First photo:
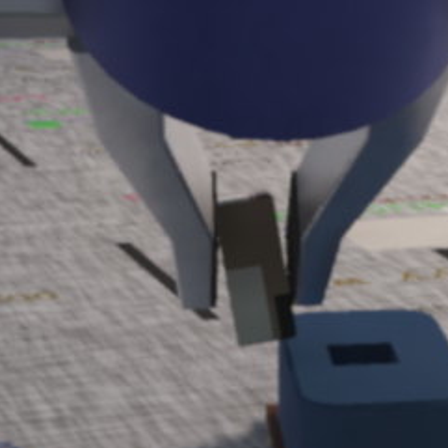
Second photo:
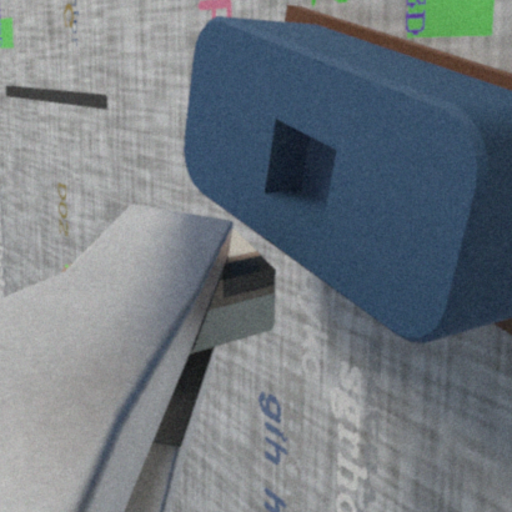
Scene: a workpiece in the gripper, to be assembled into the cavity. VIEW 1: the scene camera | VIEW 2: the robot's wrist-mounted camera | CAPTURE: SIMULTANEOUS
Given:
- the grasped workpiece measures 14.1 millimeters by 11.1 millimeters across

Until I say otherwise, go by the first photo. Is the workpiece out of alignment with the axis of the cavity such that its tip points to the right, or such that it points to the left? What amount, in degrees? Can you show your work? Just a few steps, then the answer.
Tip at (266, 337)
20 mm back along its center line: (248, 237)
If it were straight, that would be at (265, 237)
The difference has a component of 16.7 px to the left
At about 5.4 px/mm, that's 16.7 / 5.4 = 3.1 mm
Its rear end leans asin(3.1 / 20) = 9° that way, so its tip points to the right
Final answer: 9 deg right

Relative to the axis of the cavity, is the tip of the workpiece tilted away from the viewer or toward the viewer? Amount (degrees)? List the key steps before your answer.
If it were straight, the workpiece would be seen about 75° from end-on
It's seen about 82° from end-on
Its rear end leans 82 - 75 = 7° away from the viewer, so its tip points toward the viewer
Final answer: 7 deg toward

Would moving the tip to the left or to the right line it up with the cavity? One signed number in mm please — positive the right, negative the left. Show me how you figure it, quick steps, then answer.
Tip at (266, 337), cavity at (362, 353)
Gap along the axis ≈ 3.6 mm
Pushed straight in, it lands at (266, 355)
Its miss has a component of 95.9 px to the left
Scale that way ≈ 5.26 px/mm
Offset = 95.9 / 5.26 = 18.2 mm
Final answer: 18.2
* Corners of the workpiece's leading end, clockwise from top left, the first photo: (239, 337), (290, 328), (293, 337), (241, 346)
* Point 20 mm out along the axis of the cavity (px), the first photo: (362, 255)
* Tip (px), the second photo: (257, 277)
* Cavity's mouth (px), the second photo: (298, 173)
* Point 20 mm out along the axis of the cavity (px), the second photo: (181, 181)
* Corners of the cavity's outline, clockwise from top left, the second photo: (275, 118), (336, 149), (322, 230), (264, 193)
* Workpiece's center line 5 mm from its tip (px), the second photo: (228, 284)
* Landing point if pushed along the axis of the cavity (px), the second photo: (275, 274)

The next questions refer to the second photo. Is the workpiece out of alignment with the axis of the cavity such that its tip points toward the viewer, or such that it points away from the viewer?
Toward

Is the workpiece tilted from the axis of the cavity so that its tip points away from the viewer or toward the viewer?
Toward
